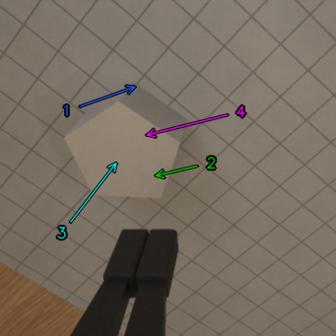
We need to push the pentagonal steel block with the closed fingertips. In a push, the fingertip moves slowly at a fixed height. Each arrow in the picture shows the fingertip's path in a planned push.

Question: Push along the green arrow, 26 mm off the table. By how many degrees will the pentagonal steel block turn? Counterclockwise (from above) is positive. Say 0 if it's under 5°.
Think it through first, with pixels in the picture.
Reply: The push goes from (197, 166) to (156, 175).
In the picture, it goes mostly left.
The center of mass is at (130, 143). Projected to the push's height, it's at (128, 148).
The push's line passes below the center of mass.
Pushing left, below the center of mass, turns it clockwise.
Answer: -19
